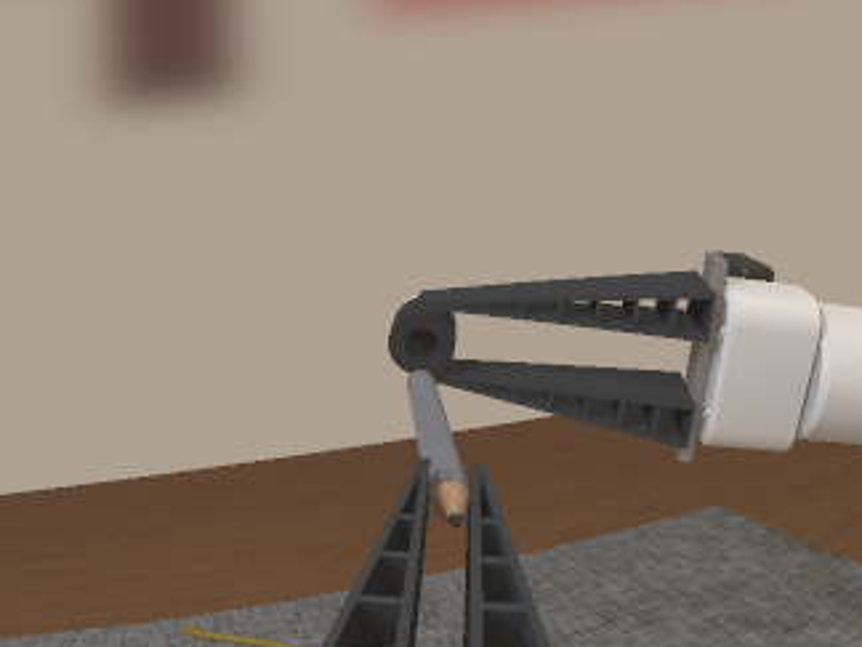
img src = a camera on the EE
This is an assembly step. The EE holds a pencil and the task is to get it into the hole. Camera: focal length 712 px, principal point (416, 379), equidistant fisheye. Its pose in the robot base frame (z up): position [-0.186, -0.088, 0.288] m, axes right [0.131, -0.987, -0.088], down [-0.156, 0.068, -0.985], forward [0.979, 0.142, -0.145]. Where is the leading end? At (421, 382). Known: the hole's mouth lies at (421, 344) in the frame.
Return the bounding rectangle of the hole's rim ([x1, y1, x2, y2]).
[404, 328, 438, 360]
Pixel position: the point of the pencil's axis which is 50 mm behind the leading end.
(432, 428)
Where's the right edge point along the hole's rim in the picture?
(438, 347)
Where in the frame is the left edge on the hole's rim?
(404, 341)
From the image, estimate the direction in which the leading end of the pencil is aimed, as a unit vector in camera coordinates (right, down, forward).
[-0.06, -0.27, 0.96]
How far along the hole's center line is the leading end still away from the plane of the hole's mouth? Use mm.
Can't tell exactly from this far: about 1 to 30 mm. A closer look would help.
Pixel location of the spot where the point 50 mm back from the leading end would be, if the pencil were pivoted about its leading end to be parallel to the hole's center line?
(410, 447)
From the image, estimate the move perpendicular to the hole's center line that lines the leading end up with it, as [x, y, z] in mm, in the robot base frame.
[-1.7, 0.5, 6.7]
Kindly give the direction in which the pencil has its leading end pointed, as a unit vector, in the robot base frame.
[0.97, 0.18, 0.13]
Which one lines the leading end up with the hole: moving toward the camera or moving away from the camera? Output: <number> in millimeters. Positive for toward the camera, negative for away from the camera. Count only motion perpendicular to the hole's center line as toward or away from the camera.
+7
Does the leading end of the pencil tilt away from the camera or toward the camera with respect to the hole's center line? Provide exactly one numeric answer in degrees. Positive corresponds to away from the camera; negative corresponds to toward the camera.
+9
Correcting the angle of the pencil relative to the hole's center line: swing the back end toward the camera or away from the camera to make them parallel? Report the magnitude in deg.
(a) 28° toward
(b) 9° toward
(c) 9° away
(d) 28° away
c
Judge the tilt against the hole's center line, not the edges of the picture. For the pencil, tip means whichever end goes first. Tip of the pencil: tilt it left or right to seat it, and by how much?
Right by 6°
